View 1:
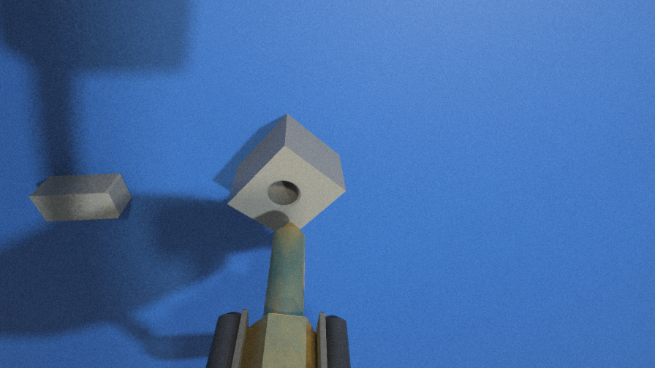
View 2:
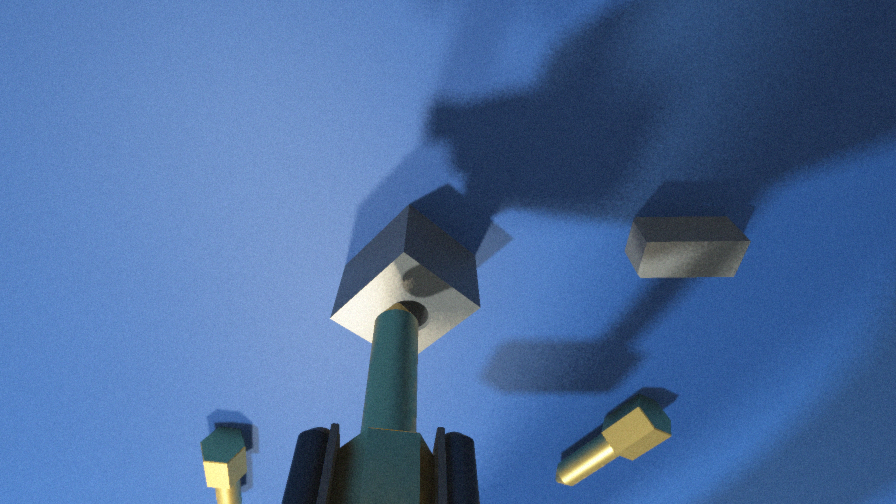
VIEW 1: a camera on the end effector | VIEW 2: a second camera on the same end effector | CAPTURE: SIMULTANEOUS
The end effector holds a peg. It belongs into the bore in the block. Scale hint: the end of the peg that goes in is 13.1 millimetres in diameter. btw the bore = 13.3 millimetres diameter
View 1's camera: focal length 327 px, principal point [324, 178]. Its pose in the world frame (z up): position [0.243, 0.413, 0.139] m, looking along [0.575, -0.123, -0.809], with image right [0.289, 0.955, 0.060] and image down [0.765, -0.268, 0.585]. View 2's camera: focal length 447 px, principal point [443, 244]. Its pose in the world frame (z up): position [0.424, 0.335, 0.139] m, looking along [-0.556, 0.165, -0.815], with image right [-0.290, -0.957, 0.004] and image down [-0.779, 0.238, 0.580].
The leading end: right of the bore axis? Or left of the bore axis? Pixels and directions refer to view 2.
left

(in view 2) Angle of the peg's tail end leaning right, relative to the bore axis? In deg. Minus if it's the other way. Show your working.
Leading end at [397, 306]
50 mm back along its center line: [386, 463]
If it were straight, that would be at [380, 462]
The difference has a component of 6.4 px right
At about 4.52 px/mm, that's 6.4 / 4.52 = 1.4 mm
Its tail end leans asin(1.4 / 50) = 2° that way, so its leading end points left
Final answer: 2

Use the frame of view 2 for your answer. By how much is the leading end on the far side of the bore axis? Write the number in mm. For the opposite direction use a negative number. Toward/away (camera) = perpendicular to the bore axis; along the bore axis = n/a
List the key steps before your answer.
View 2: leading end at [397, 306], bore at [408, 316]
View 1: leading end at [290, 224], bore at [283, 194]
Let g be the gap along the axis, d the offset away from view 2's camera, and s the offset to the right in view 2
s ≈ -3.9 mm
In view 2 it looks -2.8 mm out along the axis: 0.7 g + 0.71 d + 0.01 s = -2.8
In view 1 it looks 12.7 mm out along the axis: 0.63 g - 0.78 d = 12.7
Solving: g = 6.9 mm, d = -10.7 mm
Final answer: -10.7

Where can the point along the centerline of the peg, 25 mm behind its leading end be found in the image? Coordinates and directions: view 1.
[286, 272]

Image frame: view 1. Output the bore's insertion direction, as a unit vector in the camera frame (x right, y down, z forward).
[-0.06, -0.58, 0.81]

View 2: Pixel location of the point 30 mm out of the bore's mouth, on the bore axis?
[402, 391]

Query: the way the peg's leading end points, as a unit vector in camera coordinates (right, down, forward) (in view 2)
[-0.03, -0.58, 0.81]

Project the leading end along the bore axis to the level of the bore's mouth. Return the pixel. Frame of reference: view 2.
[399, 291]

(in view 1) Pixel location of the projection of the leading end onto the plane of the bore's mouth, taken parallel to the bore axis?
[290, 213]

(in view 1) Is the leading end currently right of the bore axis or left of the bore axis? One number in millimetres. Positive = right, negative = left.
3.7
